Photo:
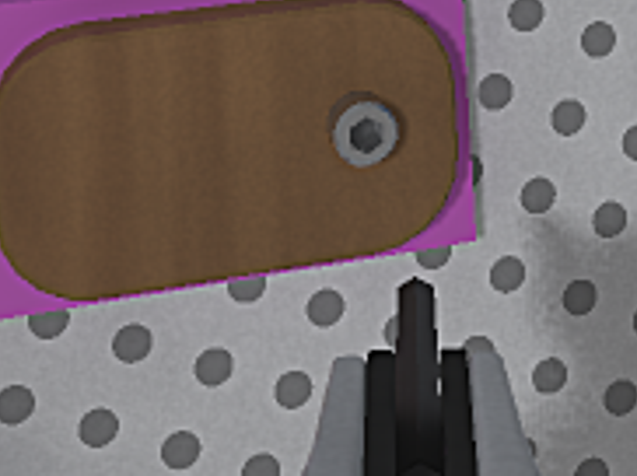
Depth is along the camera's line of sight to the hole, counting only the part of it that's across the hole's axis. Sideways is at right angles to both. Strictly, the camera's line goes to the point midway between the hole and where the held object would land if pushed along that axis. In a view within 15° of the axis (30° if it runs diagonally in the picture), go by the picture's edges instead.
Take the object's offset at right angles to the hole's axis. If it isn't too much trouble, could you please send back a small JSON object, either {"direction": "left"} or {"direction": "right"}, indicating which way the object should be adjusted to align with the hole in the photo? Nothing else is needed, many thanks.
{"direction": "right"}

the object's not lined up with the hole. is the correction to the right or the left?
to the right

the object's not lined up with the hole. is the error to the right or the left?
to the left

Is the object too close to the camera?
Yes.

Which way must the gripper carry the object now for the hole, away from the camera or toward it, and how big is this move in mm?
Away from the camera, 2.3 mm.

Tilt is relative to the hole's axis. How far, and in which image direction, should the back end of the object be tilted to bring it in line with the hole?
11° to the right

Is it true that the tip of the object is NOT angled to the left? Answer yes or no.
yes

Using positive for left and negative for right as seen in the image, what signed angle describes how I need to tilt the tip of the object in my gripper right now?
11°

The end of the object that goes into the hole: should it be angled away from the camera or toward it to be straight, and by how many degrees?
Toward the camera, 8°
